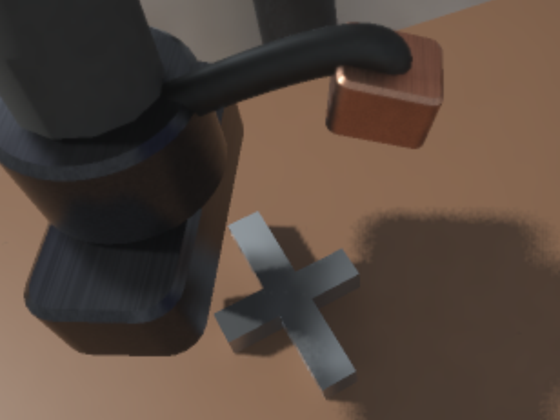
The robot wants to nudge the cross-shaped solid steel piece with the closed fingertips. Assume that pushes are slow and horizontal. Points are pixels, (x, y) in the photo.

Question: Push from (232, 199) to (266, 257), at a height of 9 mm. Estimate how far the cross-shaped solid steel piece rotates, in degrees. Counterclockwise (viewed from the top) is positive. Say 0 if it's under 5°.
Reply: 0

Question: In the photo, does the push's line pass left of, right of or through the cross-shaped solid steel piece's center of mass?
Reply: Through it

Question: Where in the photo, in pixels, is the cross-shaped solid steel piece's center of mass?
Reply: (289, 299)

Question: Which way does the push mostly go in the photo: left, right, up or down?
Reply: down
